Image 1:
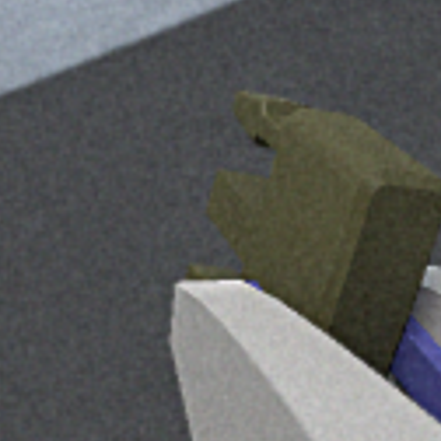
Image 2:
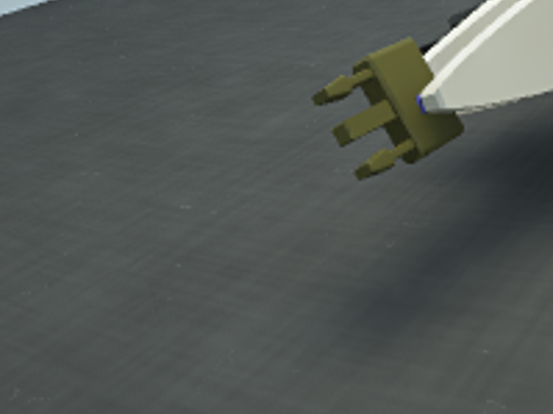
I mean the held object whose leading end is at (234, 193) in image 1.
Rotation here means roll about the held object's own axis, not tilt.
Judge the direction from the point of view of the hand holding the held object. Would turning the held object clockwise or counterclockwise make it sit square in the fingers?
counterclockwise

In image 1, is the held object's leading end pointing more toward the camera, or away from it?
away
